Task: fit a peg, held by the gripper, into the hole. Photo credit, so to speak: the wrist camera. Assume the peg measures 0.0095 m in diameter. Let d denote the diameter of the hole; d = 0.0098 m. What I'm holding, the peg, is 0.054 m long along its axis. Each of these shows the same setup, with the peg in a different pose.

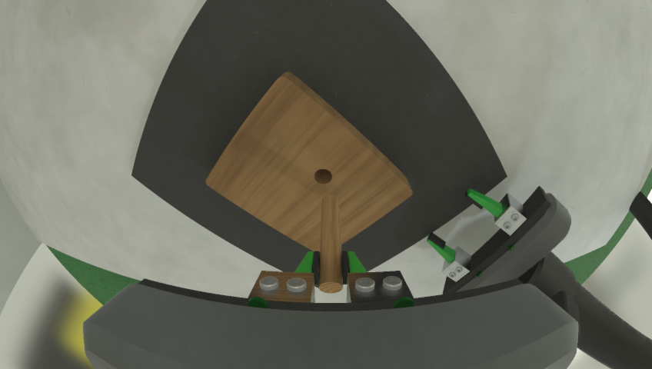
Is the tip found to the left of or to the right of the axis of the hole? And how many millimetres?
4 mm right
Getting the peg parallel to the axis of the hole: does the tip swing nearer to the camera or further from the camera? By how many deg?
0°
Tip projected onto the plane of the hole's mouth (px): (330, 195)

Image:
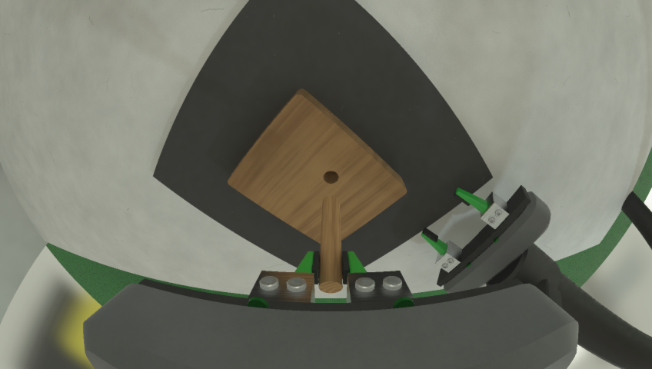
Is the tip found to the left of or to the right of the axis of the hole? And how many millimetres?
0 mm
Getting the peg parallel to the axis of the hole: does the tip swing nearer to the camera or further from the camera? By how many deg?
0°
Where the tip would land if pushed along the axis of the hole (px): (330, 177)

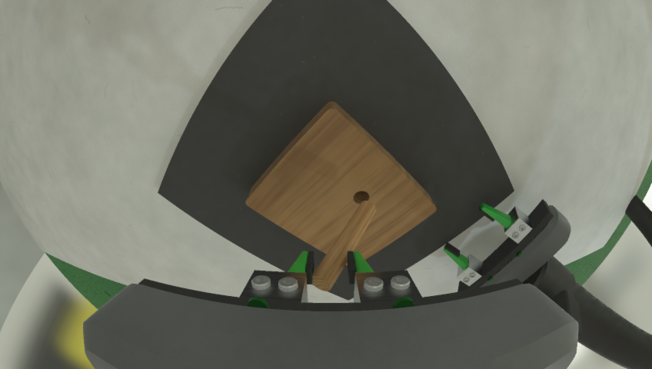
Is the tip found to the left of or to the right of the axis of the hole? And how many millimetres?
3 mm right
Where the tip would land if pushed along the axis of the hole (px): (364, 193)
